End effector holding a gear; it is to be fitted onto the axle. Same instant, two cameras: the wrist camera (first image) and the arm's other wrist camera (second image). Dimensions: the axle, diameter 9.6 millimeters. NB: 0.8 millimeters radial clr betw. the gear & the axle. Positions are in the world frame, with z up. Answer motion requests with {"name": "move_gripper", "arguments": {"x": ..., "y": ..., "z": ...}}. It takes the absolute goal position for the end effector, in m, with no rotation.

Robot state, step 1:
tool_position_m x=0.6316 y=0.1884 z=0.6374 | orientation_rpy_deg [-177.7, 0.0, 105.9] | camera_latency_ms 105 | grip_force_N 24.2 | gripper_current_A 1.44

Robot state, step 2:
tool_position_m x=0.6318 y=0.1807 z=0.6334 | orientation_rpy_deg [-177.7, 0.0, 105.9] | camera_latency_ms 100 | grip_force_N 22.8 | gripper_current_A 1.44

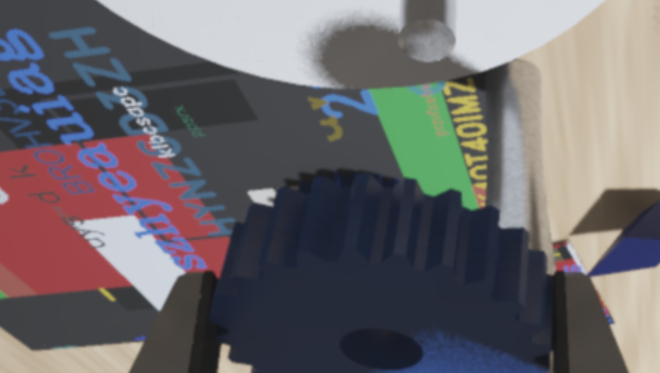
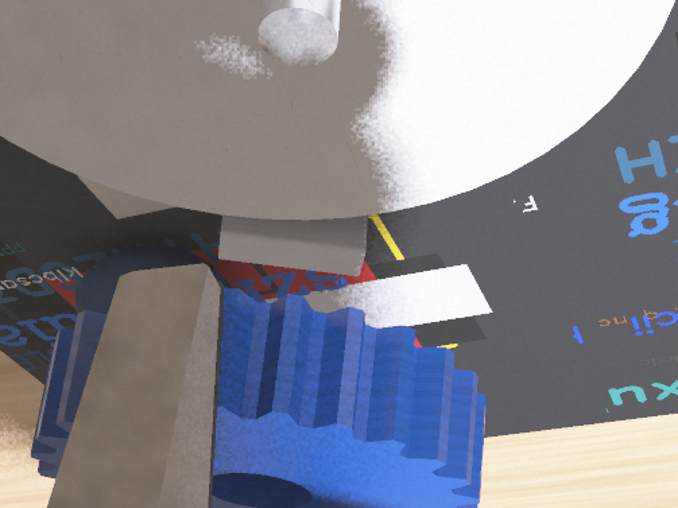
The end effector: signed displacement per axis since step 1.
x=0.0002 y=-0.0077 z=-0.0040
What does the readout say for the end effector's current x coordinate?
0.6318 m
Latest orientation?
[-177.7, 0.0, 105.9]
